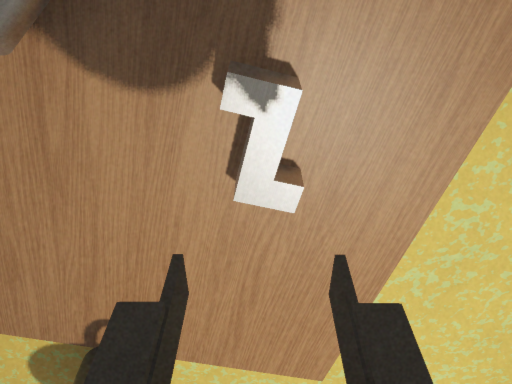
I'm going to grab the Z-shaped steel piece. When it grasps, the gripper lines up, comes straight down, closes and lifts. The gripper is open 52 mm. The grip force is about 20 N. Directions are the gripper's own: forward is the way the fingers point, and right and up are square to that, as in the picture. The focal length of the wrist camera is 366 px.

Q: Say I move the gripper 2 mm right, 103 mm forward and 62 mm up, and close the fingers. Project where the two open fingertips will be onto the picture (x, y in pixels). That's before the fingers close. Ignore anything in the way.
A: (211, 33) and (315, 33)

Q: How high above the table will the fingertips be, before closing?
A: 14 mm

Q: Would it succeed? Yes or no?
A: No

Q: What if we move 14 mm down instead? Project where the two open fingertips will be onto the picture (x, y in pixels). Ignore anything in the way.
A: (190, 298) and (327, 298)

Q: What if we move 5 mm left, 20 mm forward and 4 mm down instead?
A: (183, 243) and (310, 244)

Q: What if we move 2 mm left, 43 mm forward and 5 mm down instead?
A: (199, 211) and (311, 212)

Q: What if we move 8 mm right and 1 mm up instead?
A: (209, 271) and (354, 271)

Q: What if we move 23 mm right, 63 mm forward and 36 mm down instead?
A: (253, 235) and (346, 235)

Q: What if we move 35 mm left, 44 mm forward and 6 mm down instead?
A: (129, 211) and (240, 211)

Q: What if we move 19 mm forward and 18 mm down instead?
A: (198, 269) and (319, 270)

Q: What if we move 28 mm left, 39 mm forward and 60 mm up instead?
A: (109, 74) and (254, 74)
